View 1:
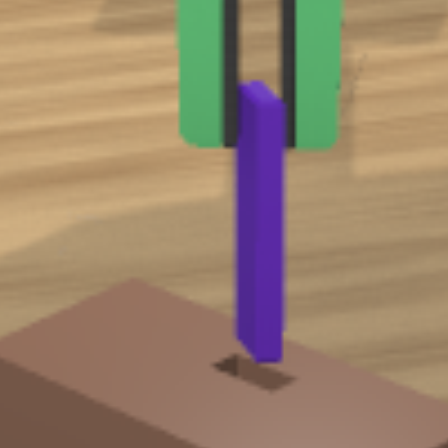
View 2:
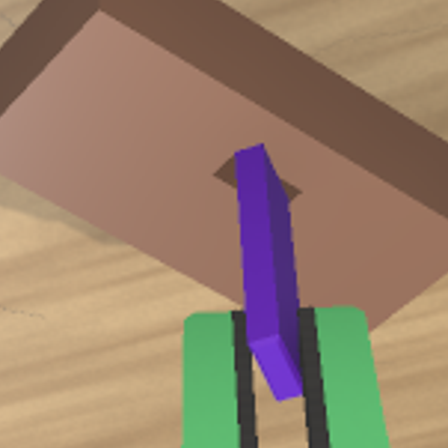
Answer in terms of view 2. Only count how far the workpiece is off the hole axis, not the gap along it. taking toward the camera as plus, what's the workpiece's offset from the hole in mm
+2.5 mm
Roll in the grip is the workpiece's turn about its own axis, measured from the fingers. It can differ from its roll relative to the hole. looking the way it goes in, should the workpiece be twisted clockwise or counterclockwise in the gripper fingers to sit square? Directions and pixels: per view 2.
clockwise
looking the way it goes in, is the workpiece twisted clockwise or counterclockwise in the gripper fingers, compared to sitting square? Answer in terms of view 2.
counterclockwise
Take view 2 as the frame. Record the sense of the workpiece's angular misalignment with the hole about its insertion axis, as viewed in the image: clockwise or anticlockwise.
clockwise
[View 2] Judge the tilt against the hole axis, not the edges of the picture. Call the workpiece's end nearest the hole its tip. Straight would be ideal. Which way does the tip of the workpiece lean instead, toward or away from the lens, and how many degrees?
Away from the lens, 6°
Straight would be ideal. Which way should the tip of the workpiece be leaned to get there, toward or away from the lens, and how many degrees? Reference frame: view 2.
Toward the lens, 6°
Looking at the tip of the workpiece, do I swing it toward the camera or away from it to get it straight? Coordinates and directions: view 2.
Toward
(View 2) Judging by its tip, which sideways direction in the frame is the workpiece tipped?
Left
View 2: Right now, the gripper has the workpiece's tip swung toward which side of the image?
Left
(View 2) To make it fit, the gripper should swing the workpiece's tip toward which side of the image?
Right
